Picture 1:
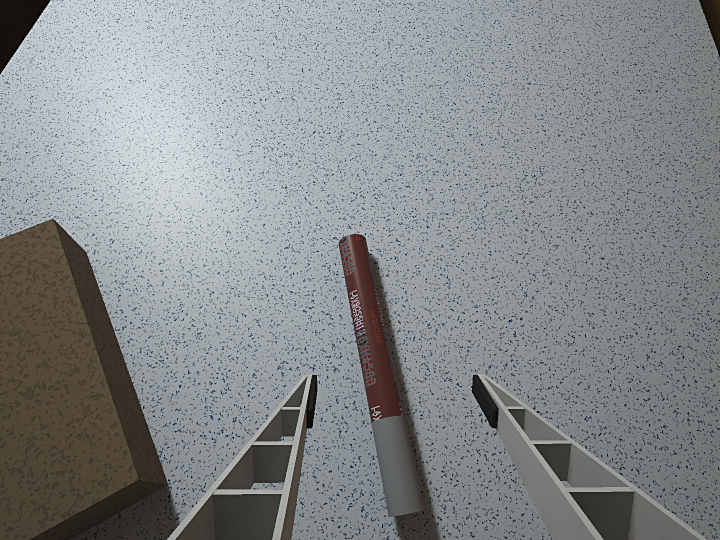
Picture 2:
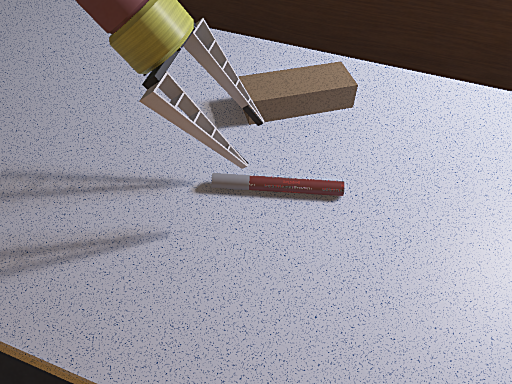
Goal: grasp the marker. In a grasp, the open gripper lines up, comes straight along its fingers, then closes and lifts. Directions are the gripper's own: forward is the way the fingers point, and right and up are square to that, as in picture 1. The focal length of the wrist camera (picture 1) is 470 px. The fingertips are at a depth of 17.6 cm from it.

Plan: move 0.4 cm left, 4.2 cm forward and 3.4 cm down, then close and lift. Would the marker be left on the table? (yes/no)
no
